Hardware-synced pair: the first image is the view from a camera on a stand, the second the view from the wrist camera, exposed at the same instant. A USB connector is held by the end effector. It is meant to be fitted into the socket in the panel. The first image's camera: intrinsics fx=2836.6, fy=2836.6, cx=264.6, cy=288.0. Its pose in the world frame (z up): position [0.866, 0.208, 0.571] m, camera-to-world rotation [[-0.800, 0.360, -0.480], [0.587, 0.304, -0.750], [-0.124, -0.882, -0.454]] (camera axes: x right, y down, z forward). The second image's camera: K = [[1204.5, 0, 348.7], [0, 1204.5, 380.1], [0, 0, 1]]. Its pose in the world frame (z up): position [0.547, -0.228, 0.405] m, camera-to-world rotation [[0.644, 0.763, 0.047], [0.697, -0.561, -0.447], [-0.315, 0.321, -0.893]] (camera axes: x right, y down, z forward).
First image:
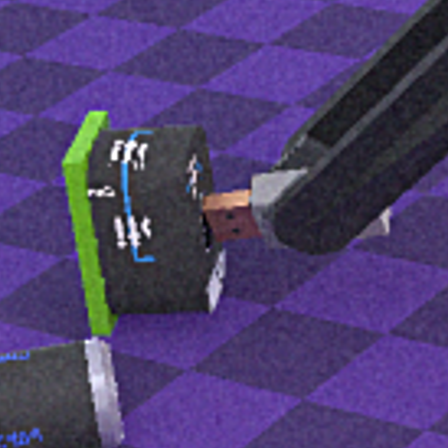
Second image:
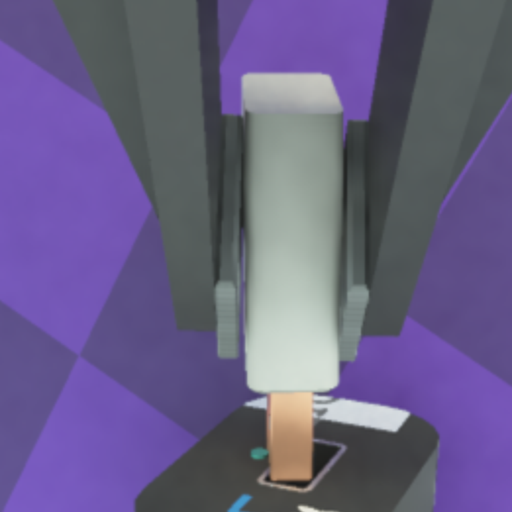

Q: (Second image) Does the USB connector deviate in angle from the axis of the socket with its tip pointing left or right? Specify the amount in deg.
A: 1.5 deg right
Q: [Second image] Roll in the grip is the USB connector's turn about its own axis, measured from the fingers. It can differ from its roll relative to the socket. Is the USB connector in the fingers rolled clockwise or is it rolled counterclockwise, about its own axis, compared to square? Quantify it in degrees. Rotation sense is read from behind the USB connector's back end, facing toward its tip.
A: 2.6 deg counterclockwise
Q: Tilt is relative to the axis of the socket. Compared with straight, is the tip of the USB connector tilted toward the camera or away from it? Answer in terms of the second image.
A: The tip is tilted 5.3° away from the camera.
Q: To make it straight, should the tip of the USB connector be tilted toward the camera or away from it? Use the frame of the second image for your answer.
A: The tip should be tilted 5.3° toward the camera.
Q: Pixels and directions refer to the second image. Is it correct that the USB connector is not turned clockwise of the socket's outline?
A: Yes
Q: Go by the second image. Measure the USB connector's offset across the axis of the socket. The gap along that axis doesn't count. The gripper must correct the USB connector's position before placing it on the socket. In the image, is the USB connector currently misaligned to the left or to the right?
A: To the left
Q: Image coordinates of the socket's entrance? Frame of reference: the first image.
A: (205, 222)
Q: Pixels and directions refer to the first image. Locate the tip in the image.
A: (210, 219)
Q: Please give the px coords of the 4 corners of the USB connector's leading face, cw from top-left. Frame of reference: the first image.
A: (203, 195), (218, 227), (216, 242), (202, 210)
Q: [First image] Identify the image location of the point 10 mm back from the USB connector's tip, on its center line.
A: (251, 213)
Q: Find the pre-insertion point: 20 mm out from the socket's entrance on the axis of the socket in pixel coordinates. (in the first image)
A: (290, 219)
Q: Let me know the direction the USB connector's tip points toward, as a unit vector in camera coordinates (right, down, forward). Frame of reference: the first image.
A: [-0.96, 0.11, 0.25]
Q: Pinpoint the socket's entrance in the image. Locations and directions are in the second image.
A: (303, 463)
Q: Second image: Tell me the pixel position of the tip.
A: (288, 454)
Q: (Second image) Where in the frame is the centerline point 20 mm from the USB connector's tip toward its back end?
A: (289, 288)
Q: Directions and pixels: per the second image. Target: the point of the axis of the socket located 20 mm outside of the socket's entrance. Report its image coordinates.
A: (310, 292)
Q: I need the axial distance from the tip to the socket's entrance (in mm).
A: 1
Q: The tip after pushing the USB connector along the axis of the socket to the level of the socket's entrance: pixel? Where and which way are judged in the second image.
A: (288, 460)
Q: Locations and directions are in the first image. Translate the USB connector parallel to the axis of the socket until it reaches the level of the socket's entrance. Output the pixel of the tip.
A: (207, 219)
